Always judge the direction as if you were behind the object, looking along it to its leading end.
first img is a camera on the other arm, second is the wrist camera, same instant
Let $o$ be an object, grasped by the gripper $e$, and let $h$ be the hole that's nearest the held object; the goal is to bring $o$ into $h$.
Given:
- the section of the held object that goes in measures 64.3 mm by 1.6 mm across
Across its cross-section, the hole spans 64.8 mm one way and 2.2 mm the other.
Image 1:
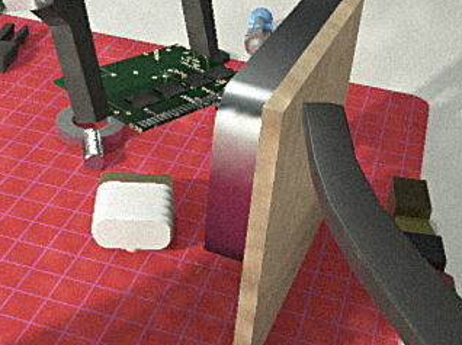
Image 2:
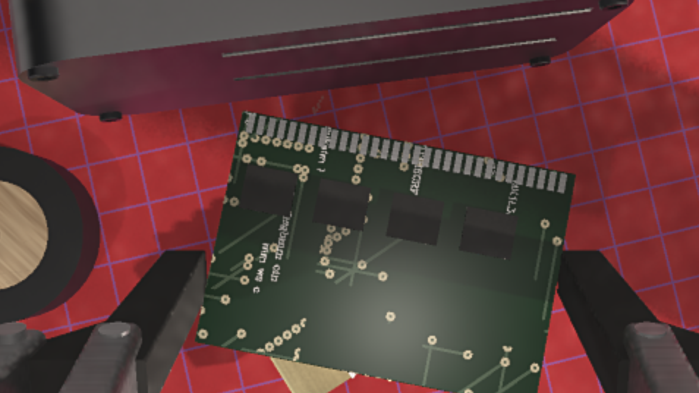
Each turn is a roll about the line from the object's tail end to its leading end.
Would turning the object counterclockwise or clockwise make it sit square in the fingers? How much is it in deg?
0.1° clockwise
